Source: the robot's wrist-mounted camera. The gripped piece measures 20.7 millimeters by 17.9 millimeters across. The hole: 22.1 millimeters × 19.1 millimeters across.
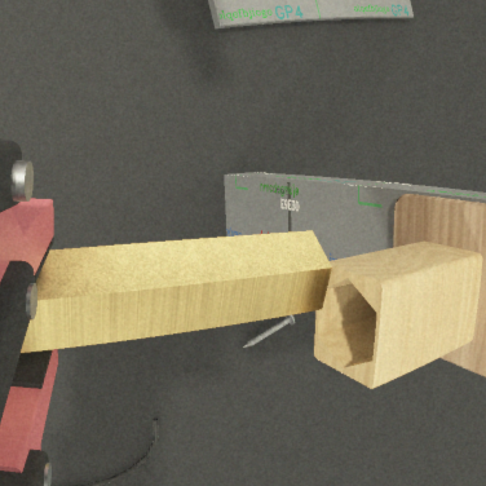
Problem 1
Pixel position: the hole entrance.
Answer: [345, 324]
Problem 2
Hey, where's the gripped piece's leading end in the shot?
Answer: [304, 271]
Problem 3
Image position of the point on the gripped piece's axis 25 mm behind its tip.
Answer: [209, 283]
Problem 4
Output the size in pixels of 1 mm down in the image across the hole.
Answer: 4.4
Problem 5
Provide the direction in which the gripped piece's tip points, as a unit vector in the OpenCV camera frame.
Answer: [0.95, -0.08, 0.31]
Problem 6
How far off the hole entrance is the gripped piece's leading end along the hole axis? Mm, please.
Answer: 3.6 mm
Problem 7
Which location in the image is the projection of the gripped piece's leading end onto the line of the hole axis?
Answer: [333, 328]
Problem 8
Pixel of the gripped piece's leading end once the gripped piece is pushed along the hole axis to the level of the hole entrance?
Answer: [315, 269]
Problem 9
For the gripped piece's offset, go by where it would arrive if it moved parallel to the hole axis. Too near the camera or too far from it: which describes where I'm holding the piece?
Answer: Too far from it.
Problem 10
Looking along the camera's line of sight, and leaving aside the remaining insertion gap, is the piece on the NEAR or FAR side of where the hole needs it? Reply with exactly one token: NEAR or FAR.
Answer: FAR
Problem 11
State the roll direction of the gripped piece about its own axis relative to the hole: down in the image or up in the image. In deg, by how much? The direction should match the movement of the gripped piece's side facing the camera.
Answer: 13° down
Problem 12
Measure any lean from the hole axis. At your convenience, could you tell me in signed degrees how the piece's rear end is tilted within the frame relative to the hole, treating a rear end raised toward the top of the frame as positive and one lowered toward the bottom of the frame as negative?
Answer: +4°
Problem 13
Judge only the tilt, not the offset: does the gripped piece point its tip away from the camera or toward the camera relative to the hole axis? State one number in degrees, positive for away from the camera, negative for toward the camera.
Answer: -1
